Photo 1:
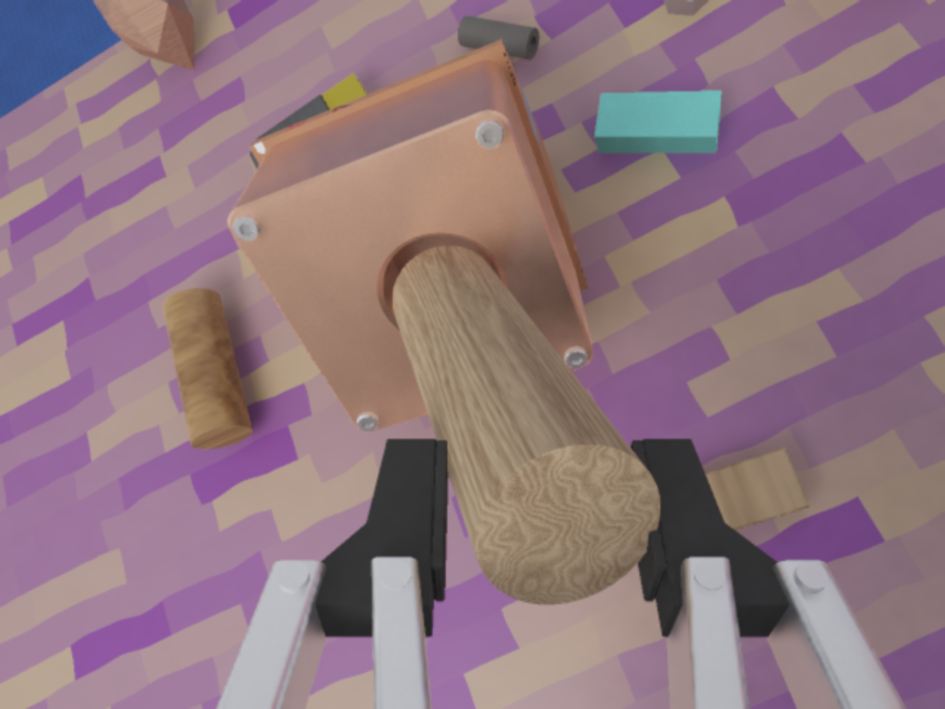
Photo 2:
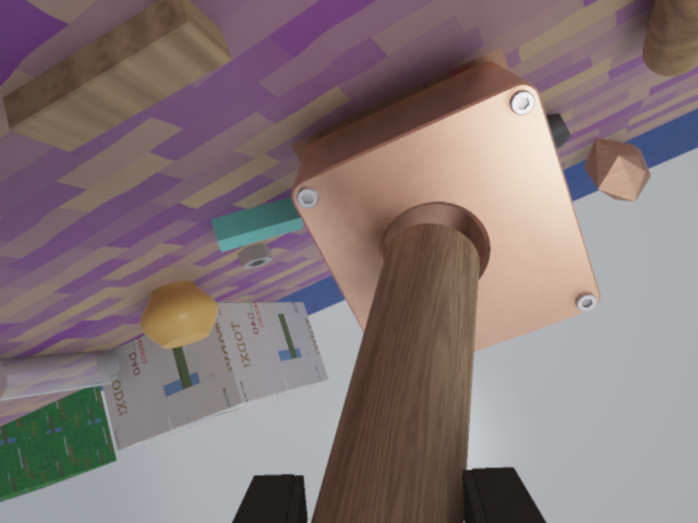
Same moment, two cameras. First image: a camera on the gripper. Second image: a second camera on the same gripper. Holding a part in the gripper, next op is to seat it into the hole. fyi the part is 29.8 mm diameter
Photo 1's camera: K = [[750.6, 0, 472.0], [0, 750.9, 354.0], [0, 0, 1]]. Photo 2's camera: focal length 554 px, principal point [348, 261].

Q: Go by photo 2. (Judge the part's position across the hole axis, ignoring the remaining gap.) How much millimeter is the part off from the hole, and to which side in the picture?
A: 1.4 mm to the left
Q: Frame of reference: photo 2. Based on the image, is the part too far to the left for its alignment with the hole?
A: Yes
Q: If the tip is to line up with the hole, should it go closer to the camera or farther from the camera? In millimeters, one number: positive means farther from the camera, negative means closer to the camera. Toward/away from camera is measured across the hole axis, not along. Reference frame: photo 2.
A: -0.3
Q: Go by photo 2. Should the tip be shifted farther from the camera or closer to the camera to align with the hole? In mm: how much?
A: 0.3 mm closer
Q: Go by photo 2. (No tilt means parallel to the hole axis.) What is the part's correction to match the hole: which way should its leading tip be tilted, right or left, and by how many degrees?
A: Left, 15 degrees
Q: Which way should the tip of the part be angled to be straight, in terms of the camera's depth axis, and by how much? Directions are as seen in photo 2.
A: Away from the camera, 8°
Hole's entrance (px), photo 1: [442, 291]
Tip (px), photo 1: [446, 298]
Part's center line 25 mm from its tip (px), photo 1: [464, 332]
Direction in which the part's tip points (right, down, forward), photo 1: [-0.21, -0.41, 0.89]
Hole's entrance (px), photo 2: [434, 254]
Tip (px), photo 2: [431, 262]
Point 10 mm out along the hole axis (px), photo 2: [438, 268]
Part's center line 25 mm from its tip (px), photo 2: [422, 315]
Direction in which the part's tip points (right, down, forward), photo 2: [0.22, -0.61, 0.76]
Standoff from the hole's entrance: 4.4 mm
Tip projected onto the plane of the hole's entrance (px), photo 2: [430, 256]
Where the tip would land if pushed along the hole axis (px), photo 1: [446, 289]
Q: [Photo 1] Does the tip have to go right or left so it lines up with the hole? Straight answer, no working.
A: Left
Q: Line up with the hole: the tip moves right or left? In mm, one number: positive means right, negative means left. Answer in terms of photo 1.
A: -1.3
